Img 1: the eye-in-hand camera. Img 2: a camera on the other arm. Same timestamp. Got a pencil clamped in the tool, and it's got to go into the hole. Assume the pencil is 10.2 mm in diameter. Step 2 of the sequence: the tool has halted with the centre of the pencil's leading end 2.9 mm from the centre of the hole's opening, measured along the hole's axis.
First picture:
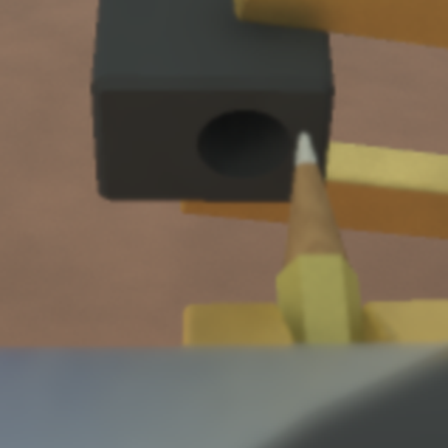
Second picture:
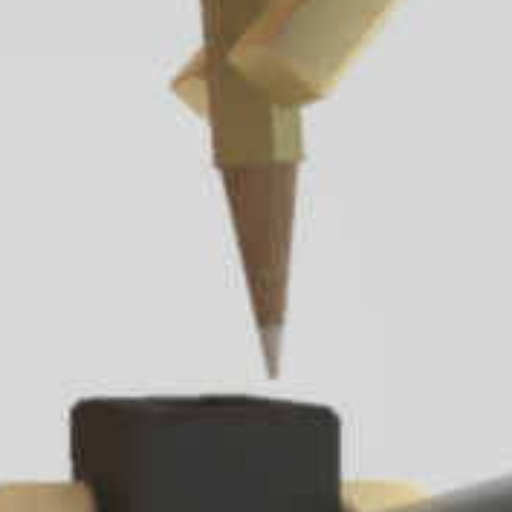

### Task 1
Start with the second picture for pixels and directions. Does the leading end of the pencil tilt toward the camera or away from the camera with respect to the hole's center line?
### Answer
Away

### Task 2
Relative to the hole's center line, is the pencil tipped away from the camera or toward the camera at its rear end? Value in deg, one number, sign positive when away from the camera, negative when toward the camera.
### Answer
-3

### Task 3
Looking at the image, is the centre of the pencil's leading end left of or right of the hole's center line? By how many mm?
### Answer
Right, 6.7 mm

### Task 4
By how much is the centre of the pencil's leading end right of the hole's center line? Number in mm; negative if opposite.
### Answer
6.7

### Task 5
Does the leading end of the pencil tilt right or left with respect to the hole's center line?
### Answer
Right

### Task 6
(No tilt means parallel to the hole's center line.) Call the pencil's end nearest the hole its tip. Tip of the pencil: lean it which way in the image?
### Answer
Left

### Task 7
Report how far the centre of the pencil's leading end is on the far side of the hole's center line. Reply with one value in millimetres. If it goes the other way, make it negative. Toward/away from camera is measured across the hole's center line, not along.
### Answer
-6.0
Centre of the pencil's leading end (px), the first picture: (303, 136)
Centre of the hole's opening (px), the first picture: (243, 144)
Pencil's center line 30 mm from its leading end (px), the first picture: (320, 319)
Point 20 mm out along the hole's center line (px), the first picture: (246, 252)
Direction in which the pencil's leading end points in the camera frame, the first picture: [0.01, -0.78, 0.63]
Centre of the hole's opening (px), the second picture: (214, 403)
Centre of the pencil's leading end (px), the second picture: (273, 379)
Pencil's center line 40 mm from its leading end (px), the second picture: (246, 18)
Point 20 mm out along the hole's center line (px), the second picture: (211, 228)
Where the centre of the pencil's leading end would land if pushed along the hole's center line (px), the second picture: (274, 405)
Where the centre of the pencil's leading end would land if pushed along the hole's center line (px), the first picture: (302, 122)
